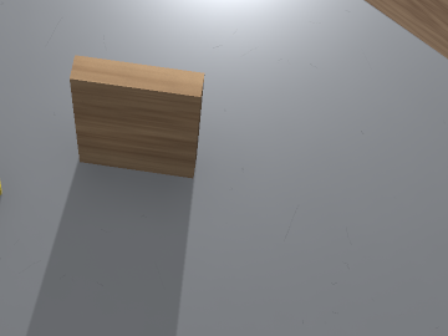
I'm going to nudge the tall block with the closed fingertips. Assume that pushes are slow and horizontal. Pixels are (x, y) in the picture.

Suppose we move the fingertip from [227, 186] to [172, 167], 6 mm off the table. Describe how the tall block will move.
It slides along with almost no turn.

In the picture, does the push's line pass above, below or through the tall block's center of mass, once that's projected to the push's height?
Through it

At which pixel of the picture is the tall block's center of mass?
[137, 120]

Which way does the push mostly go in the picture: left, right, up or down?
left
